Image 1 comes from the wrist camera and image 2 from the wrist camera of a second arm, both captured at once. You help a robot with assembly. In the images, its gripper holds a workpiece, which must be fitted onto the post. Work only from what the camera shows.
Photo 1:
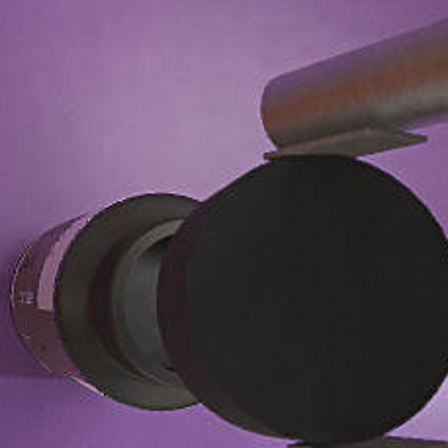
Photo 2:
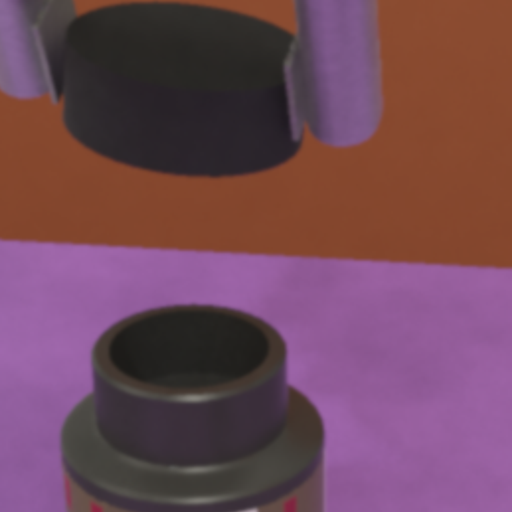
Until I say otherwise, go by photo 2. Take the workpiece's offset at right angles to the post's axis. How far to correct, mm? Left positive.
0.7 mm

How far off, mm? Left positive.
-0.7 mm

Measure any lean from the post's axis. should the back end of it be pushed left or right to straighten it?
left

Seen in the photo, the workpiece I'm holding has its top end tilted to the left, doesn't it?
No

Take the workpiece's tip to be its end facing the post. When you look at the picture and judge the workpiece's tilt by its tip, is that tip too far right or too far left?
The tip is too far left.

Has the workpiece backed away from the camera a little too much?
Yes

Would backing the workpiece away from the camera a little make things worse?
Yes

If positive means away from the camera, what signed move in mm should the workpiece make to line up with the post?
-1.3 mm
